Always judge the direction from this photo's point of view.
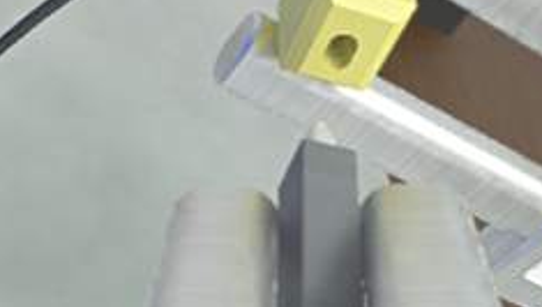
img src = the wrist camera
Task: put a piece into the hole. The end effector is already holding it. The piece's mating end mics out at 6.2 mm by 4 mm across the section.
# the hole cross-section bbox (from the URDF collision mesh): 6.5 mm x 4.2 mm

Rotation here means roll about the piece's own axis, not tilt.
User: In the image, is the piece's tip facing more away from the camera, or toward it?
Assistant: Away
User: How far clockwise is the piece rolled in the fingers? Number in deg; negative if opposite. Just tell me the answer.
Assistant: 21
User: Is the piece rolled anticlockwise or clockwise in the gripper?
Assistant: Clockwise
